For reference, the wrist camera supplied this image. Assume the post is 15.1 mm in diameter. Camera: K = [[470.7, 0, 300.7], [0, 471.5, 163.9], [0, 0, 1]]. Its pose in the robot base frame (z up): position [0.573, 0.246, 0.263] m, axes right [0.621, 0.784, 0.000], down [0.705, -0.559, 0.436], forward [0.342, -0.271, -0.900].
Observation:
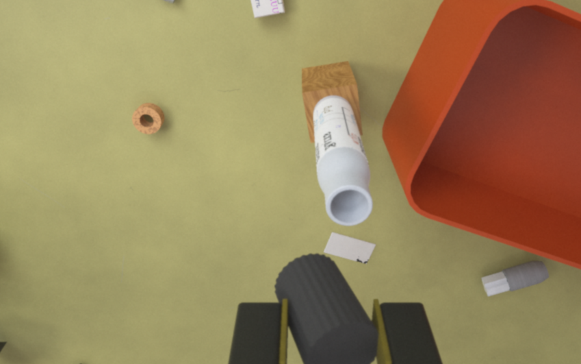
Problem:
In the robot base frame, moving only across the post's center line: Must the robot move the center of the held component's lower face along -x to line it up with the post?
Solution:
Yes

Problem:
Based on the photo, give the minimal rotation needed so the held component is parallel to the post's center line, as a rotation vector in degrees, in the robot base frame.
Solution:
[14, -11, 0]

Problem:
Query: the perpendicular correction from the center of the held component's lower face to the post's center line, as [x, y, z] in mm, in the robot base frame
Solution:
[-9.2, 24.6, 0.0]

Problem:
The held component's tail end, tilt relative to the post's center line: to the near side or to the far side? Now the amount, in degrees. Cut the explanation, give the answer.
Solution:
Far side, 2°

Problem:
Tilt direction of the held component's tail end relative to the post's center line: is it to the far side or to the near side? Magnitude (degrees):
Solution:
Far side, 2°

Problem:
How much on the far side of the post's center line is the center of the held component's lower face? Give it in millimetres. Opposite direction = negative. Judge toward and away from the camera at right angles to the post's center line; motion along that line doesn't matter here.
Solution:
21.1

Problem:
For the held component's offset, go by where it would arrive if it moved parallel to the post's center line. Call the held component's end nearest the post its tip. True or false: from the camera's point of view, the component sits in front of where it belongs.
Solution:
False

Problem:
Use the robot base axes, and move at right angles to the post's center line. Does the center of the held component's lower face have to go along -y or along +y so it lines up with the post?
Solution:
+y

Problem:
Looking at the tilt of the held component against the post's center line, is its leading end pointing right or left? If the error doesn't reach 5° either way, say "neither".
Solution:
Left

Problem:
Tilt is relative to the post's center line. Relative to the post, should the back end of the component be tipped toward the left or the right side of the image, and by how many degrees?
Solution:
Toward the left side, 18 degrees

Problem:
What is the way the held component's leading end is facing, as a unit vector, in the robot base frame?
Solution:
[-0.20, -0.24, -0.95]

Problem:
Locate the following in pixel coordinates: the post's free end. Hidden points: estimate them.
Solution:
(349, 206)

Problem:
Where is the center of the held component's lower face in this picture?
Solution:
(307, 281)

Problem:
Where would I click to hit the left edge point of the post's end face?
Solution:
(325, 208)

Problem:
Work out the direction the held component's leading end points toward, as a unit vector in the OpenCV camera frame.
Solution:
[-0.31, -0.42, 0.85]

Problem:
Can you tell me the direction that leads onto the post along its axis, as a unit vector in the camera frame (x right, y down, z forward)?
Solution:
[0.00, -0.44, 0.90]

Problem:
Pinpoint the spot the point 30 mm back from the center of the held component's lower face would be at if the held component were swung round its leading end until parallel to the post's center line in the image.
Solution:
(308, 355)

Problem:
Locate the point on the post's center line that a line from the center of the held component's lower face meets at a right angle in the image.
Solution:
(352, 222)

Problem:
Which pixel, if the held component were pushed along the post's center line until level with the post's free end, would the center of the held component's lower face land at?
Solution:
(306, 263)
